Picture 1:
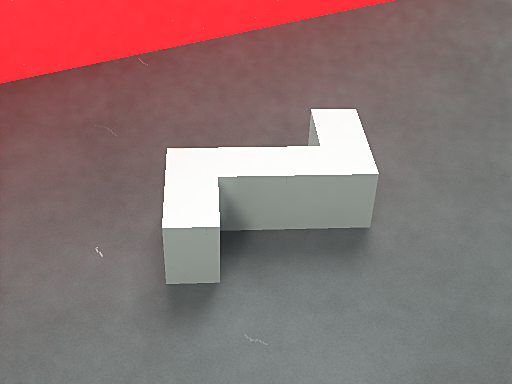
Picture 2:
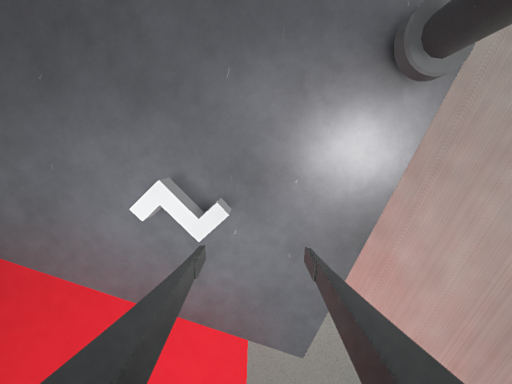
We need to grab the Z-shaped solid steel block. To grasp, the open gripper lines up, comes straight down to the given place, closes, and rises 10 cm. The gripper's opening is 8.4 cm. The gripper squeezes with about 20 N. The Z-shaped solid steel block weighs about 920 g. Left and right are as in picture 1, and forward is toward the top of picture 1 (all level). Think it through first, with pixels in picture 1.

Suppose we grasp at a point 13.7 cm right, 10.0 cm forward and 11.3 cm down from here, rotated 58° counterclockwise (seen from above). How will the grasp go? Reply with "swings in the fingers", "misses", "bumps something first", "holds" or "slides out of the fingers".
Open fingertips: [369, 119] and [447, 211]
Their height above the table: 1.5 cm
Way in: clear.
Between the pads: nothing. They close 0.9 cm to the side of it.
Answer: misses
